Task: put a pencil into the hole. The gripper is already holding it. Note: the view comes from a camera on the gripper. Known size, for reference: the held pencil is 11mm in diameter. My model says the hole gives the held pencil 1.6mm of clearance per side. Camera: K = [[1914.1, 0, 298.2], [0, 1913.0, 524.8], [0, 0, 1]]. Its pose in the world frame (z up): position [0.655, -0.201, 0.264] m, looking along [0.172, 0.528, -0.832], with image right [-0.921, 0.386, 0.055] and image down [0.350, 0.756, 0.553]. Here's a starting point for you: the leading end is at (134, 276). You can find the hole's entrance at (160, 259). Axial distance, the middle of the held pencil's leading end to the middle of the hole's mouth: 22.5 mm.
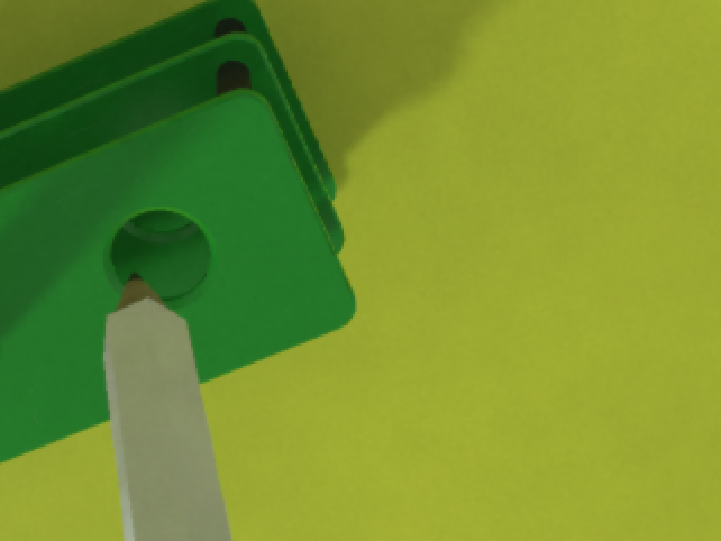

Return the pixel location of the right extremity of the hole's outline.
(210, 261)

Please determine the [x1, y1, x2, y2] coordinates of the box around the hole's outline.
[110, 213, 210, 304]

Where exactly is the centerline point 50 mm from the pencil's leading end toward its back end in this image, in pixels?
(164, 462)

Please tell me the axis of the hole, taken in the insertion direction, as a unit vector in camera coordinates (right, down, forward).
[-0.05, -0.55, 0.83]

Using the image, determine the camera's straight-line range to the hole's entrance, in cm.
27.3 cm

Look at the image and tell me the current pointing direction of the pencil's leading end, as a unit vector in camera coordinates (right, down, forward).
[-0.14, -0.51, 0.85]

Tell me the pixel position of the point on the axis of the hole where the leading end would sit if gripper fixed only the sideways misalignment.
(159, 334)

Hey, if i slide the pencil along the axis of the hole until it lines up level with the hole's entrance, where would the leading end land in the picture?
(137, 204)

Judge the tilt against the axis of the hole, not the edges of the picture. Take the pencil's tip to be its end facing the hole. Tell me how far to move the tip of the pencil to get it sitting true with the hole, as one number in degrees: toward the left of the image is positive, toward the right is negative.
-4.6°

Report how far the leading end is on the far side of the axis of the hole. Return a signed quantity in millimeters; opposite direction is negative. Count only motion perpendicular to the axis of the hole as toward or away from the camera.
-8.3

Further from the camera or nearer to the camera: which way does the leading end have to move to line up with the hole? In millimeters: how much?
further, 8.3 mm

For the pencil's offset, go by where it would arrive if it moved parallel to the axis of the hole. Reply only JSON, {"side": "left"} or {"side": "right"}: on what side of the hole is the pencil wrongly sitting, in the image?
{"side": "left"}

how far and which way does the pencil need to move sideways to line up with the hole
3.5 mm right

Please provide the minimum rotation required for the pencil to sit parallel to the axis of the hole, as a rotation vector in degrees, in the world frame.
[-1, 5, 0]

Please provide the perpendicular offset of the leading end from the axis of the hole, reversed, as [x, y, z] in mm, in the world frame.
[0.6, 9.0, 0.0]

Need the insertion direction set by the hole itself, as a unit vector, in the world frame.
[0.00, 0.00, -1.00]

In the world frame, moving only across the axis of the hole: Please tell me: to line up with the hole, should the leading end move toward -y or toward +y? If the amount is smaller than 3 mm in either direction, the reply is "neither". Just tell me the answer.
+y

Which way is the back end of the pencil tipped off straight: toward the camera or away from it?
The back end is tipped toward the camera.

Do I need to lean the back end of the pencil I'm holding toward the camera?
No.
